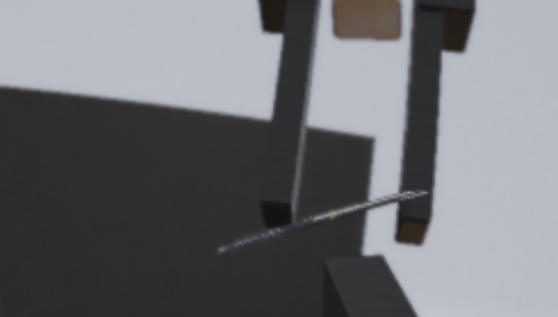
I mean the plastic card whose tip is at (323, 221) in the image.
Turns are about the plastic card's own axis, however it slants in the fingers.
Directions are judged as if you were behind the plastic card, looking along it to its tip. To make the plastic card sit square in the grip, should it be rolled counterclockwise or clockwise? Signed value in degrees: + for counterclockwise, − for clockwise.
22.4

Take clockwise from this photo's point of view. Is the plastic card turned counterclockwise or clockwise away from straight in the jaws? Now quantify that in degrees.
22.4° counterclockwise

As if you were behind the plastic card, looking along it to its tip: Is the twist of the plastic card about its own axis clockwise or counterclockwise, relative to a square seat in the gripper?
clockwise
